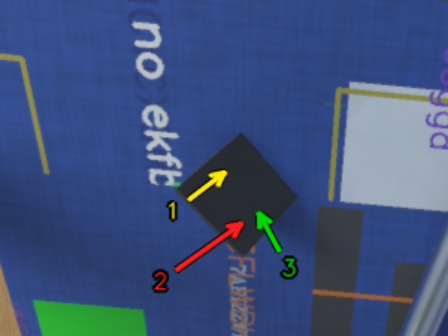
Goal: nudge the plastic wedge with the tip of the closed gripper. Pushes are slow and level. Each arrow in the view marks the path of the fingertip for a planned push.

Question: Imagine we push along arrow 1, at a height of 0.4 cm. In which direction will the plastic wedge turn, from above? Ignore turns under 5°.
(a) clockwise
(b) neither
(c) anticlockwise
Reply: a
